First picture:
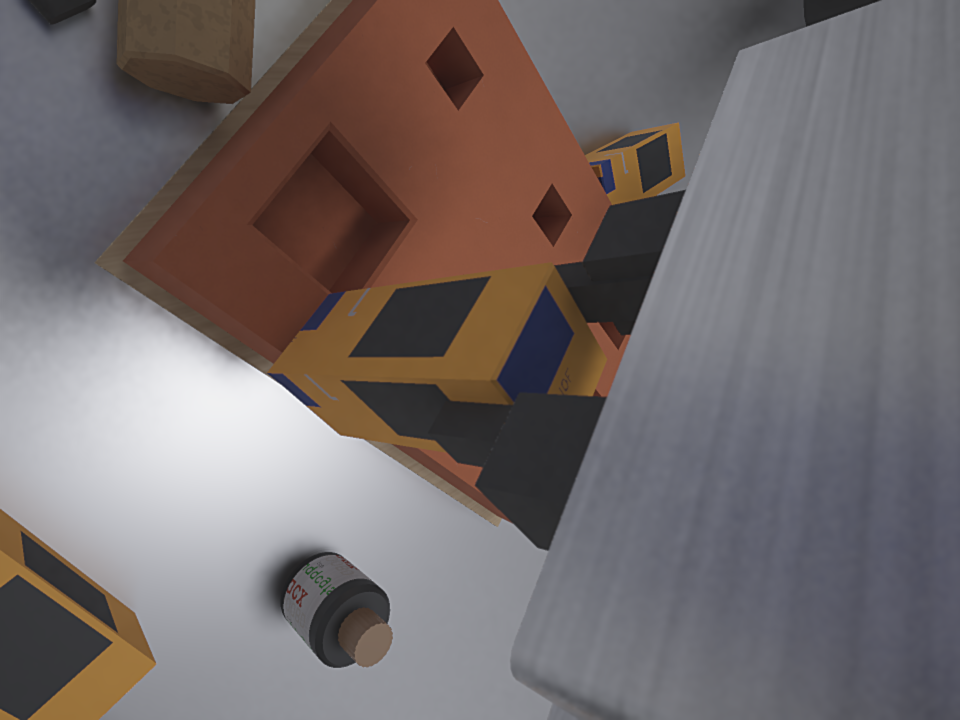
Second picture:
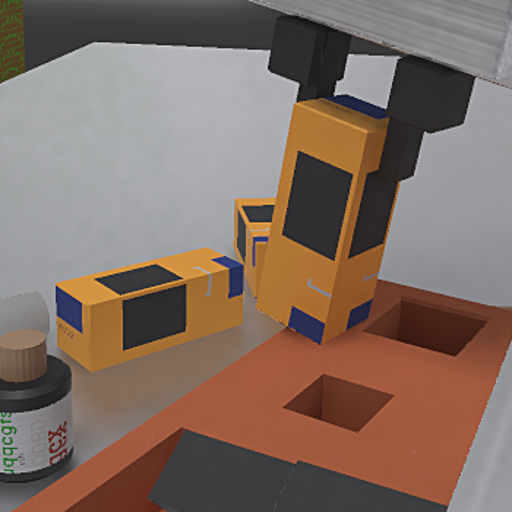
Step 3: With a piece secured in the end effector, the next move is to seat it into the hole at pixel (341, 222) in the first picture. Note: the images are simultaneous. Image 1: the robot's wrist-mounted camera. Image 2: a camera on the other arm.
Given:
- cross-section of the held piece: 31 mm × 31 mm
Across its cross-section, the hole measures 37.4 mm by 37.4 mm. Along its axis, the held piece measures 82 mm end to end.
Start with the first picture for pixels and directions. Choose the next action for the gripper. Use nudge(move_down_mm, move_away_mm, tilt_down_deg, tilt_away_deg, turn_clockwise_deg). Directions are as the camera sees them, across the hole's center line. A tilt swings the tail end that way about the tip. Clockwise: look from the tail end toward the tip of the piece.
nudge(-43.8, 0.9, 8, -6, -7)
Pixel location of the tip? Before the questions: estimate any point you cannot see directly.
(333, 365)
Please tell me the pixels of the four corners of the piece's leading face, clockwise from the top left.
(327, 297), (386, 359), (338, 432), (268, 372)
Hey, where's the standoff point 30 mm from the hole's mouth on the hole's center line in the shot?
(396, 216)
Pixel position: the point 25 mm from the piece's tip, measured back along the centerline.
(384, 366)
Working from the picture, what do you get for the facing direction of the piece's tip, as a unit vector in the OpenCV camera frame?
[-0.76, 0.00, 0.66]
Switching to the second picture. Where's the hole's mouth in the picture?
(425, 323)
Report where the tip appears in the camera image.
(312, 314)
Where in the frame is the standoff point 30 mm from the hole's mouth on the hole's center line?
(431, 249)
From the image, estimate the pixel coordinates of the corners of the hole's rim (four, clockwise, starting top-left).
(360, 329), (401, 296), (487, 318), (453, 354)
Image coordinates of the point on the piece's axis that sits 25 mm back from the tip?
(324, 256)
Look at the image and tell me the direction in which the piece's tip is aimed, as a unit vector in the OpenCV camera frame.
[-0.20, 0.92, 0.33]
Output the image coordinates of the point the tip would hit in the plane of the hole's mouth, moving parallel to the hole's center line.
(311, 321)
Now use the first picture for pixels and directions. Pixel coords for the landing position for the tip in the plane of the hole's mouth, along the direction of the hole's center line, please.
(328, 364)
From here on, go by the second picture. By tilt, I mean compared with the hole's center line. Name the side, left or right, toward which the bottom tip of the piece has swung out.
left
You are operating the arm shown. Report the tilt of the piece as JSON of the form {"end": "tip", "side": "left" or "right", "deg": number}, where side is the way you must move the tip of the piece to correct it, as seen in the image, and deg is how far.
{"end": "tip", "side": "right", "deg": 9}
